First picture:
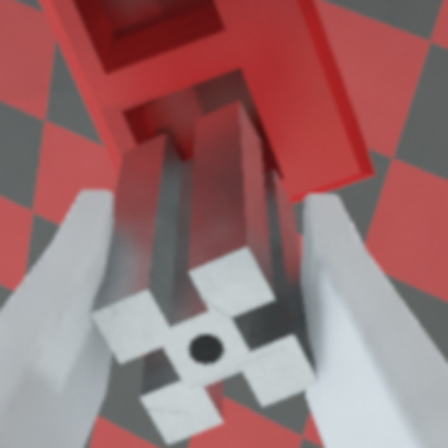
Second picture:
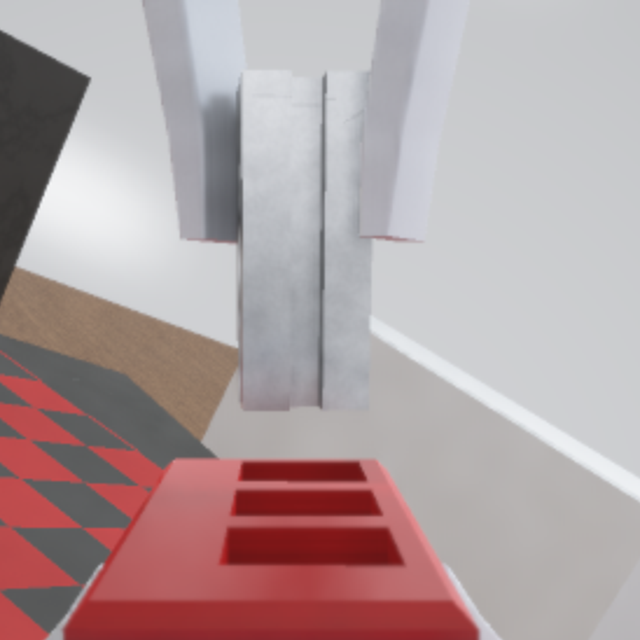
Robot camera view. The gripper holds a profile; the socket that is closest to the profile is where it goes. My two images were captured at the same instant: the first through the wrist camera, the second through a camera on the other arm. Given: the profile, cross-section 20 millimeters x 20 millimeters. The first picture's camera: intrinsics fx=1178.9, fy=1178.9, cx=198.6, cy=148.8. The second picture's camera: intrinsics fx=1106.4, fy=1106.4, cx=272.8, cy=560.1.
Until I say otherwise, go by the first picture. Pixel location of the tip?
(208, 180)
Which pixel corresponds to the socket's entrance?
(203, 145)
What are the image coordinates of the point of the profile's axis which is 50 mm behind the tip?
(206, 348)
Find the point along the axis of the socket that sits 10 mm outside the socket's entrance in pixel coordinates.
(203, 168)
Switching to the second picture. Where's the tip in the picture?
(300, 404)
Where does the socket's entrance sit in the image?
(301, 471)
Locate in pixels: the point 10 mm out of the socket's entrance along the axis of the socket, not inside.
(302, 411)
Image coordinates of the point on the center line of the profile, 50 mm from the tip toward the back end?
(302, 84)
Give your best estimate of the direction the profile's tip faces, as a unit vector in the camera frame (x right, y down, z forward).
[0.00, 0.97, 0.24]
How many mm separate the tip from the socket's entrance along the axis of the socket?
11.0 mm
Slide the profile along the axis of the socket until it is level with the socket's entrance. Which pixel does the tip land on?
(299, 469)
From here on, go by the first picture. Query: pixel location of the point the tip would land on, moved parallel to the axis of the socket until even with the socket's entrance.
(209, 154)
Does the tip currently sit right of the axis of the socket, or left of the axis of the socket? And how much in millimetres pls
right, 1.0 mm
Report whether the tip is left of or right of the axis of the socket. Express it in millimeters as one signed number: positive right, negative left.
1.0
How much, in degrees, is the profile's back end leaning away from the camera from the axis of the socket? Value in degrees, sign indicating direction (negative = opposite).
0
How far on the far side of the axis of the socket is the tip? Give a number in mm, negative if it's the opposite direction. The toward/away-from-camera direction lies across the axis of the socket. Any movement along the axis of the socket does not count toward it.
1.6
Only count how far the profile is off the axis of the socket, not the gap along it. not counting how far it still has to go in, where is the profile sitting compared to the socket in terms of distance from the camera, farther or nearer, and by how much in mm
farther, 1.6 mm
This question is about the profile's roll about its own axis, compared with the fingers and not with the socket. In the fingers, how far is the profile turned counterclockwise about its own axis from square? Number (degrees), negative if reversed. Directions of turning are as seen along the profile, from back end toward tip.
27
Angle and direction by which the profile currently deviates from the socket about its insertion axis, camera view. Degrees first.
5° counterclockwise
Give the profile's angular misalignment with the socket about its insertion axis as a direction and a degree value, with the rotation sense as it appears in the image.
anticlockwise 5 deg
